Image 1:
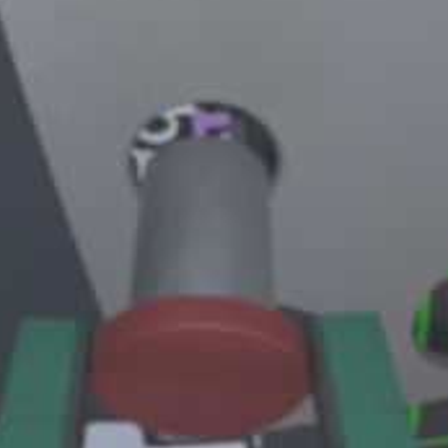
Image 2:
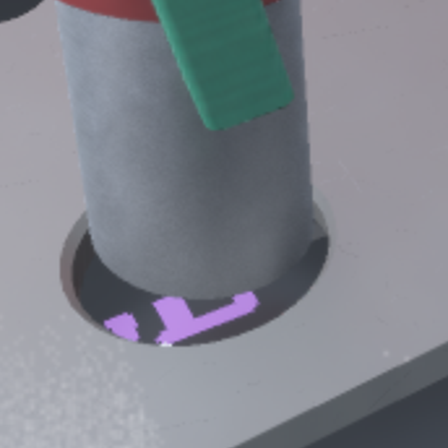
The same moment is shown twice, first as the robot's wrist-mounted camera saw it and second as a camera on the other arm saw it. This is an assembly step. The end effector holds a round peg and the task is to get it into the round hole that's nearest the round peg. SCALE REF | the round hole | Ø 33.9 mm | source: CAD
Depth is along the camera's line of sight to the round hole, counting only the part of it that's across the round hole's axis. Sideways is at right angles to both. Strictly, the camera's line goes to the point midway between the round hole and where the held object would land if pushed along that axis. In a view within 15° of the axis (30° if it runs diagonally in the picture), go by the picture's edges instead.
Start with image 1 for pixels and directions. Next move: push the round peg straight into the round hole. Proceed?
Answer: Not yet. Swing the round peg's tail end 8° toward the viewer, pivoting on its leading end. Then push it straight in.
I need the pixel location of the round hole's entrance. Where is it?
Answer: (204, 168)
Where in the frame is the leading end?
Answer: (205, 178)
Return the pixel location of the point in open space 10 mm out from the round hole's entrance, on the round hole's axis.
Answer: (205, 194)
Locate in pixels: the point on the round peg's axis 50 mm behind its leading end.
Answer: (200, 363)
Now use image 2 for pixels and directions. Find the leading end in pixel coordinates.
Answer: (204, 233)
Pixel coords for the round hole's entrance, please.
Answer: (198, 247)
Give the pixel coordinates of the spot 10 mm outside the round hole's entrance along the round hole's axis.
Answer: (180, 190)
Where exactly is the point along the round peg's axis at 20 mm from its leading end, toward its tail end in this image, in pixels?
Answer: (191, 113)
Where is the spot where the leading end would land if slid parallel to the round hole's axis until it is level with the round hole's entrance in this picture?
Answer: (207, 244)
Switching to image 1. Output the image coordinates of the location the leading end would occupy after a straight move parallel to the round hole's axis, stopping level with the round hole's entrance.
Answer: (204, 173)
